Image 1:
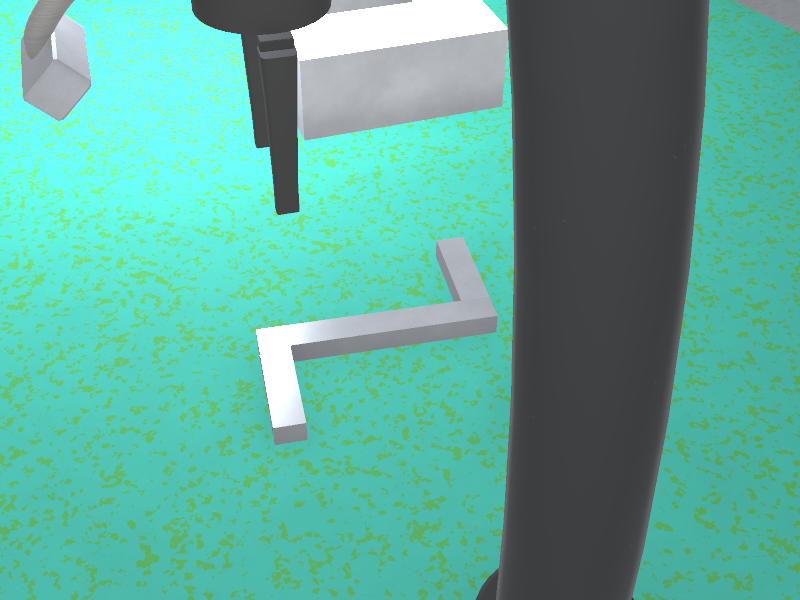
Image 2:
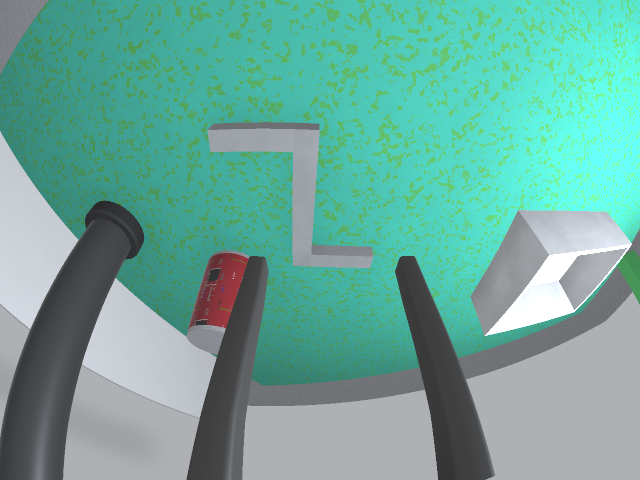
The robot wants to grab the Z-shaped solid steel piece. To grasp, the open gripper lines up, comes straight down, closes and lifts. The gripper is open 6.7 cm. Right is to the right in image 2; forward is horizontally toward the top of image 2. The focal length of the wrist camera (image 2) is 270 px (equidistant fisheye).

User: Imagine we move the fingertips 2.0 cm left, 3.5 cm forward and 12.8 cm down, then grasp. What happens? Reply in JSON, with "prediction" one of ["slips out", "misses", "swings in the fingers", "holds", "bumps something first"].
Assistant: {"prediction": "misses"}

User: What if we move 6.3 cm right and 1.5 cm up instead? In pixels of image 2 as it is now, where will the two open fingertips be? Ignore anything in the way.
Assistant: (395, 287) and (503, 280)

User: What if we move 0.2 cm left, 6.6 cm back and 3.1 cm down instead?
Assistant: (282, 289) and (369, 289)
